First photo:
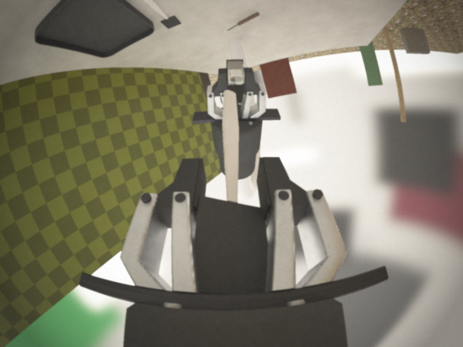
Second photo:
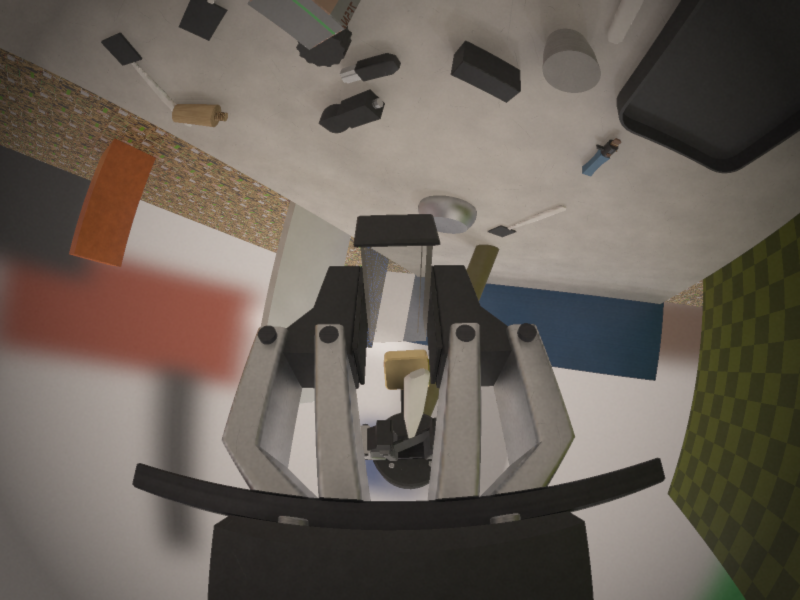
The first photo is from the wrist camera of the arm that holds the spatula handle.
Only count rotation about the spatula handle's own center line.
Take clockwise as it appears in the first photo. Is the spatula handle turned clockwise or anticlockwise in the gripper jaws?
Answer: clockwise

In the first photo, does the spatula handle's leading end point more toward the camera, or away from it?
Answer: away

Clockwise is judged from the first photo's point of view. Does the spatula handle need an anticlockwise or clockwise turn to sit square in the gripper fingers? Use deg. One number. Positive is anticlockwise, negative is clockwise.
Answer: 21.6

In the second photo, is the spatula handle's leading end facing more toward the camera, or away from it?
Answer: toward
